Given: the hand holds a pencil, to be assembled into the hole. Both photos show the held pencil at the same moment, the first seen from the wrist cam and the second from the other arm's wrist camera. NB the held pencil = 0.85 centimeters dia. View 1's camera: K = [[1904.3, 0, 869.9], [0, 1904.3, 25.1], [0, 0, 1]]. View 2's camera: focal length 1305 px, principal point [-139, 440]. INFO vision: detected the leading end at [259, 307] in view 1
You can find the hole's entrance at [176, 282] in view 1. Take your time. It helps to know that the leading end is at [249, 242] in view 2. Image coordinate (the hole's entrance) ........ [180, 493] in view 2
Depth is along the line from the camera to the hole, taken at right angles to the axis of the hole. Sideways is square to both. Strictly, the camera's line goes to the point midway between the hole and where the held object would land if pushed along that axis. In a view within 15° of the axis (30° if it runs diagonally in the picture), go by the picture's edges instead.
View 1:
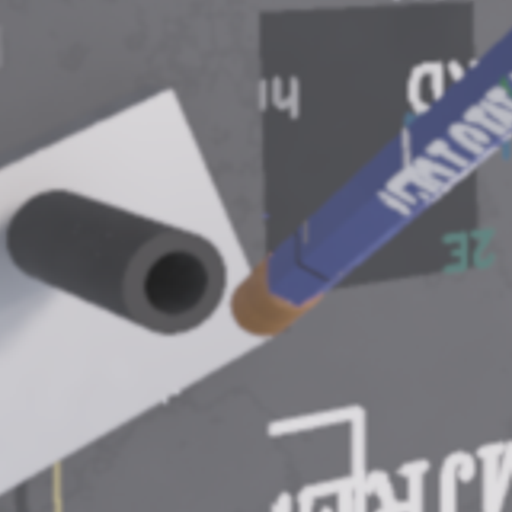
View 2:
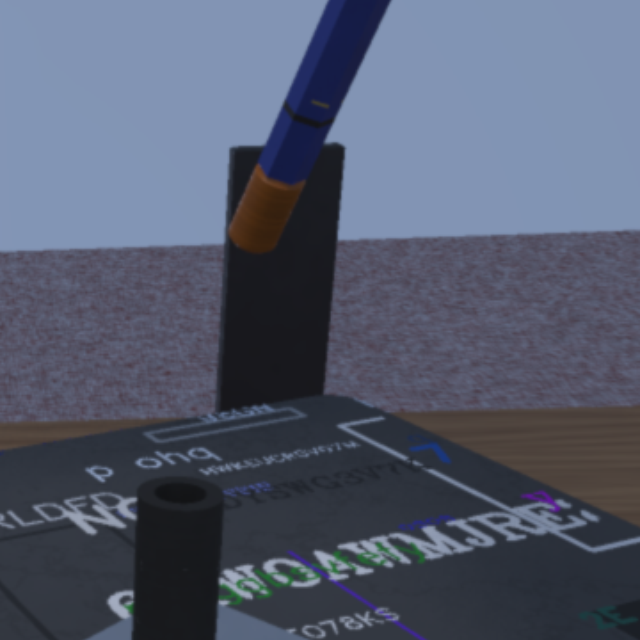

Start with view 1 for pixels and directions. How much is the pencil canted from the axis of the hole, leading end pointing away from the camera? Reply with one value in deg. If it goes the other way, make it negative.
16.2

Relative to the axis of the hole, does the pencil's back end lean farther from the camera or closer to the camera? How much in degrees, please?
Closer, 16.2 deg

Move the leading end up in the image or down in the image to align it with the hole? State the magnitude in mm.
Down, 1 mm

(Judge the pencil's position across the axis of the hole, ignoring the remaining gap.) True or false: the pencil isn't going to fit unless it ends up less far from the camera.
False

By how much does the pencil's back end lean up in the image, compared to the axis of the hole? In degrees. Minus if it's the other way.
21.2
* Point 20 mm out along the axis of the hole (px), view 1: [230, 304]
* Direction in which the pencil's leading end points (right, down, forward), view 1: [-0.55, 0.39, 0.74]
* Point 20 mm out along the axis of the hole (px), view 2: [185, 393]
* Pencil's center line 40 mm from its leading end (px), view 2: [345, 31]
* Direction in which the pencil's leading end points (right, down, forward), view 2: [-0.16, 0.70, 0.70]
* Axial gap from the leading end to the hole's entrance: 48 mm
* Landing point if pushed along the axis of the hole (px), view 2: [233, 496]
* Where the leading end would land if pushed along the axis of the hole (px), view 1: [122, 254]
